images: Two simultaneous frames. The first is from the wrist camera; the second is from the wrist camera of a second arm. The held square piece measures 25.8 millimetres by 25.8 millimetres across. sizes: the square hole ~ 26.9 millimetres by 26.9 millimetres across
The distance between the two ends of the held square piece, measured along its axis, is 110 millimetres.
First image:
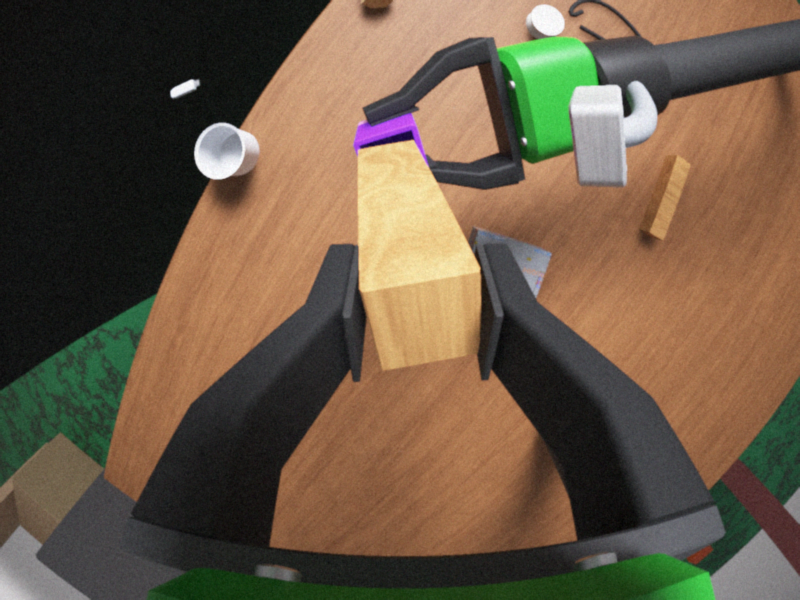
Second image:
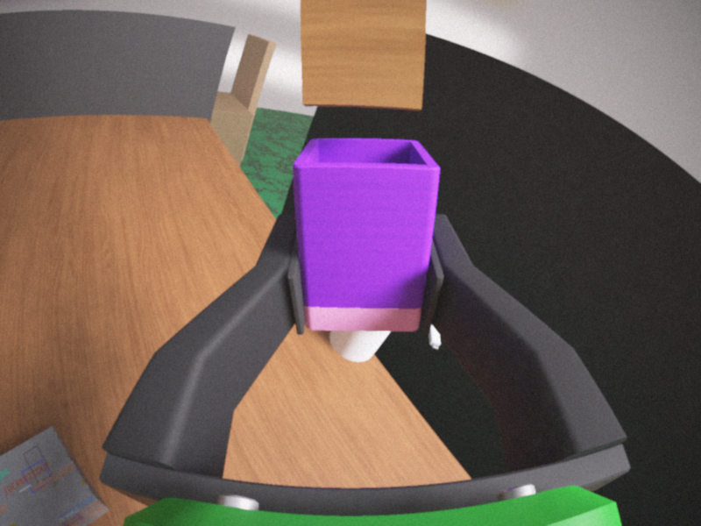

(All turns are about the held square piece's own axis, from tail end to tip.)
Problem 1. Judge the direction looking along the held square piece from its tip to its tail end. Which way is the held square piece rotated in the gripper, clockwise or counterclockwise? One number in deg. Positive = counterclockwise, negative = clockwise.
-8
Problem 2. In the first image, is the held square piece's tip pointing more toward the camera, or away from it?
away
